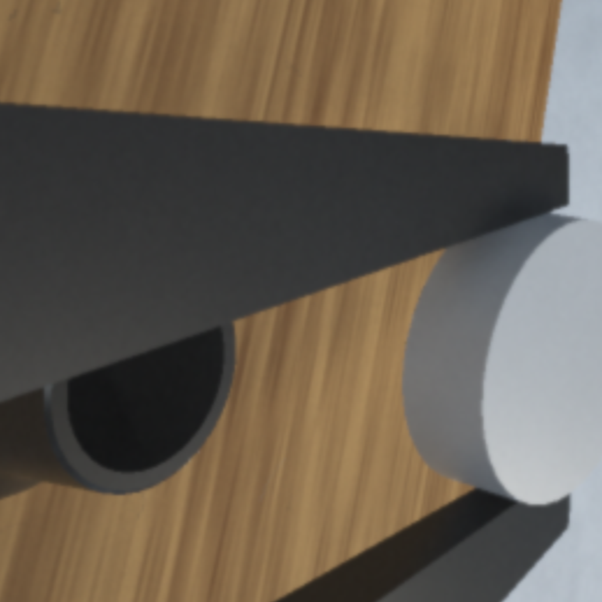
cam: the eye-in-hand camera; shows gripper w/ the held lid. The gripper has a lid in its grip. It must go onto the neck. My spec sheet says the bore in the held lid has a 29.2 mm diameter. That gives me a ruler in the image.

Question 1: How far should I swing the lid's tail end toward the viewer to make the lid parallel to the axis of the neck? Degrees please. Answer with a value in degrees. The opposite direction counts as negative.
-1

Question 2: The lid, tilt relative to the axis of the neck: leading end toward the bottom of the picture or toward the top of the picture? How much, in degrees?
6° up

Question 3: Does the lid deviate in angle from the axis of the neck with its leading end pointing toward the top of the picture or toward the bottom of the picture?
up

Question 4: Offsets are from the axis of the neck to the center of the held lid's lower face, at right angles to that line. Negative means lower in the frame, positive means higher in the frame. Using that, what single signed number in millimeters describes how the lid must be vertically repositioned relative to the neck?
-8.2 mm

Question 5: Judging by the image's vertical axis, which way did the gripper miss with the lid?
Up

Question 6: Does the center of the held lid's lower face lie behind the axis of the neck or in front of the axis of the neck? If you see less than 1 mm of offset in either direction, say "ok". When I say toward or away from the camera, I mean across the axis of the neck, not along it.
behind
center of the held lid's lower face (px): (492, 340)
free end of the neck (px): (150, 373)
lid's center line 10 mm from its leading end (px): (557, 355)
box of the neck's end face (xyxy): [51, 261, 235, 490]
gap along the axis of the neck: 38.0 mm
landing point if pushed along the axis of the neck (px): (269, 319)
